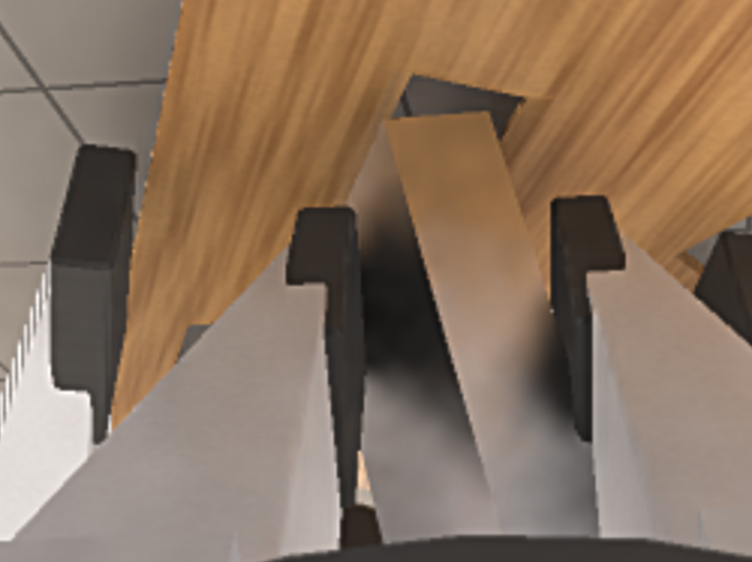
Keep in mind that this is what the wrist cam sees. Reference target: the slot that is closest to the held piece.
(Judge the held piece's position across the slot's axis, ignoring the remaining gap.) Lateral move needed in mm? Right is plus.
2.9 mm
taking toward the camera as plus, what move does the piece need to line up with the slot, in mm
-1.5 mm
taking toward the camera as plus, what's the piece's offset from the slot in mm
+1.5 mm
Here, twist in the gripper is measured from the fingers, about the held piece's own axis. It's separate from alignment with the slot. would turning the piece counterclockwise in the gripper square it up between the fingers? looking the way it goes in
yes
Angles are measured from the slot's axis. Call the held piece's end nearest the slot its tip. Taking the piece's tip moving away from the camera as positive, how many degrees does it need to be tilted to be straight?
4°
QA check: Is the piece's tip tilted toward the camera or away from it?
The tip is tilted 4° toward the camera.
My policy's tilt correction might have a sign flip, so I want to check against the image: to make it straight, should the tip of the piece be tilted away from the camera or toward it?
The tip should be tilted away from the camera.
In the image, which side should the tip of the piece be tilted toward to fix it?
Right
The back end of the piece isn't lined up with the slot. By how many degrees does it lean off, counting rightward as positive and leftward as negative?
+17°
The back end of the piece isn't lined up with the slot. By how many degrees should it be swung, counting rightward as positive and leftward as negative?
-17°
